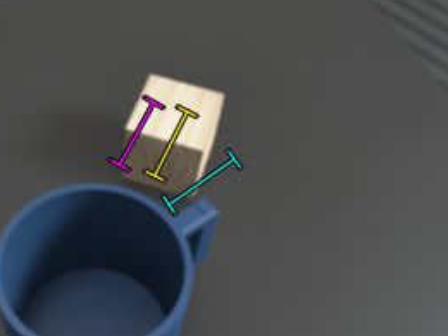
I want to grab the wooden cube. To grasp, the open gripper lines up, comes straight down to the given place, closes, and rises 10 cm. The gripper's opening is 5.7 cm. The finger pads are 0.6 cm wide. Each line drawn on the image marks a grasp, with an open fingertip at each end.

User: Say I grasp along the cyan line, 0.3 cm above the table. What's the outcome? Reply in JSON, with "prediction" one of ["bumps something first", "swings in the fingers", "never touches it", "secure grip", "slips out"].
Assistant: {"prediction": "slips out"}
